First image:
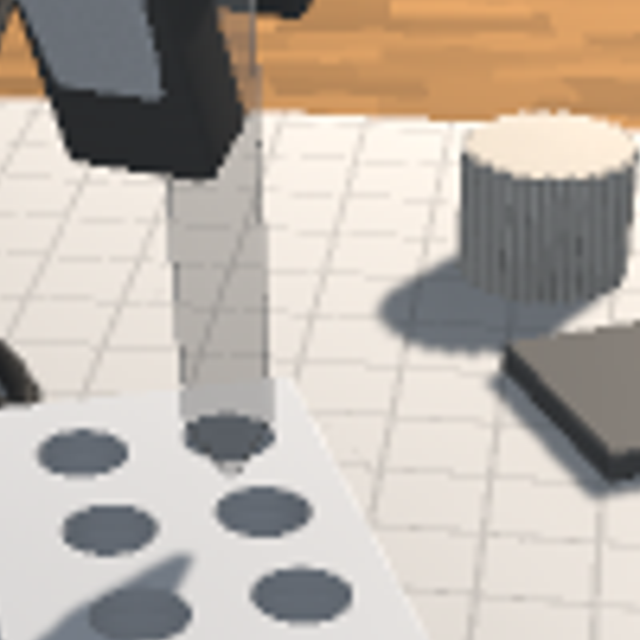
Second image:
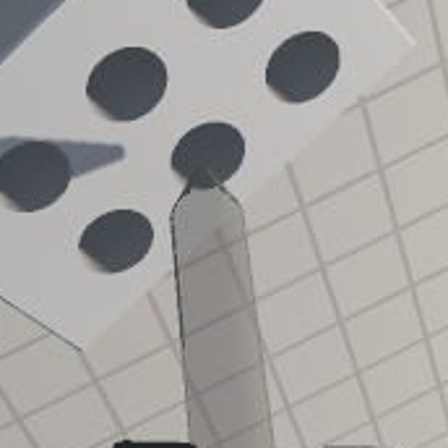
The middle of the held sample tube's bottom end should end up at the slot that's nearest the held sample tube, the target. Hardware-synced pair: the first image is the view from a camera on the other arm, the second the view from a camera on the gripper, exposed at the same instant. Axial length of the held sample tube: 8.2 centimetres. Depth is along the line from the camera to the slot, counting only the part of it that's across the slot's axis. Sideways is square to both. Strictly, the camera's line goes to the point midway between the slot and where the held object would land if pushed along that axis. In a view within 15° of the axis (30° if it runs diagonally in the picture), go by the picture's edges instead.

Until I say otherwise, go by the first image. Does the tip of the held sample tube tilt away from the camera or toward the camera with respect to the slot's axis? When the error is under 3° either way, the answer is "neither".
Away

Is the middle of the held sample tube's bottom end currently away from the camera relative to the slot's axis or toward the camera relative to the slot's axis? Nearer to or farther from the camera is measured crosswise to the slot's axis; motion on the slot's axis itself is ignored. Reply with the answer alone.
Toward

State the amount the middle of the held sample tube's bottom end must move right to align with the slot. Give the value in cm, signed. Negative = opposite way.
0.4

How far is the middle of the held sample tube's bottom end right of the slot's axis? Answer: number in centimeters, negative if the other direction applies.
-0.4
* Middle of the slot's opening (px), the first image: (263, 511)
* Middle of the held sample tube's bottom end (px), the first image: (230, 469)
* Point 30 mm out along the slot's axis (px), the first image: (266, 268)
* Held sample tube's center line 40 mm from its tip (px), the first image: (214, 189)
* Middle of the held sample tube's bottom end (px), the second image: (201, 173)
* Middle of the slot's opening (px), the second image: (208, 156)
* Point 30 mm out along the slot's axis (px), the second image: (293, 290)
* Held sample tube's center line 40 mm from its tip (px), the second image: (227, 404)
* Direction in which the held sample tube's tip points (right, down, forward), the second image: [-0.10, -0.75, 0.65]
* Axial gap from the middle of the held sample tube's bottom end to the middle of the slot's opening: 0.7 cm
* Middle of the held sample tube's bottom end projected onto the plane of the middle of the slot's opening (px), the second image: (184, 146)
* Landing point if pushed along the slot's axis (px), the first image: (230, 520)
